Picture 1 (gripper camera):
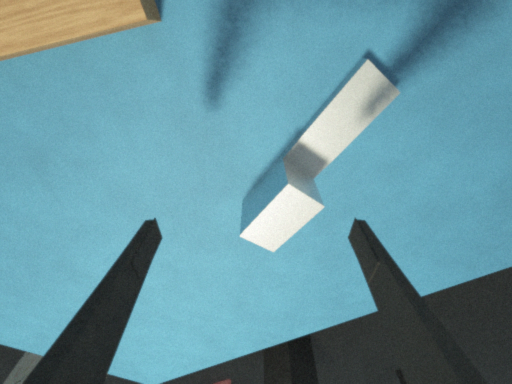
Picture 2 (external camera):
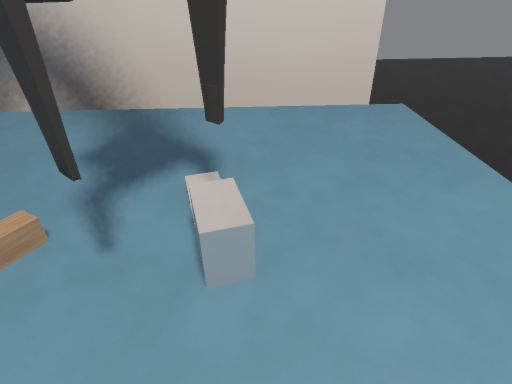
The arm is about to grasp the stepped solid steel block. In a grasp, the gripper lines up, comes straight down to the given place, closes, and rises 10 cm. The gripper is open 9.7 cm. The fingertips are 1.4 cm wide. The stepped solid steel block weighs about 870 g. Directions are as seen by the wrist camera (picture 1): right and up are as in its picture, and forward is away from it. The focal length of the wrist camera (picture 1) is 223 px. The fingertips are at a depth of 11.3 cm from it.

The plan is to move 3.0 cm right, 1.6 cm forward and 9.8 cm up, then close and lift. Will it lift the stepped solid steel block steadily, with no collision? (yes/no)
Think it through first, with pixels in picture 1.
Open fingertips: (224, 54) and (391, 55)
Their height above the table: 1.3 cm
Way in: clear.
Between the pads: nothing. They close 0.4 cm short of it.
Answer: no
